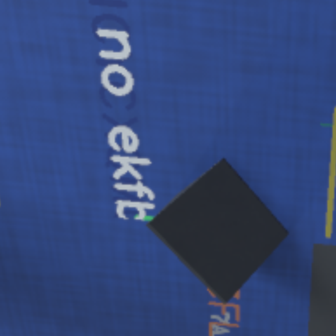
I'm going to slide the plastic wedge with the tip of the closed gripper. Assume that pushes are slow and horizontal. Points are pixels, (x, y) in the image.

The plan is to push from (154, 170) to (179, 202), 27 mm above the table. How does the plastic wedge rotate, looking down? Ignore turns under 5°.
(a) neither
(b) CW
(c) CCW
a
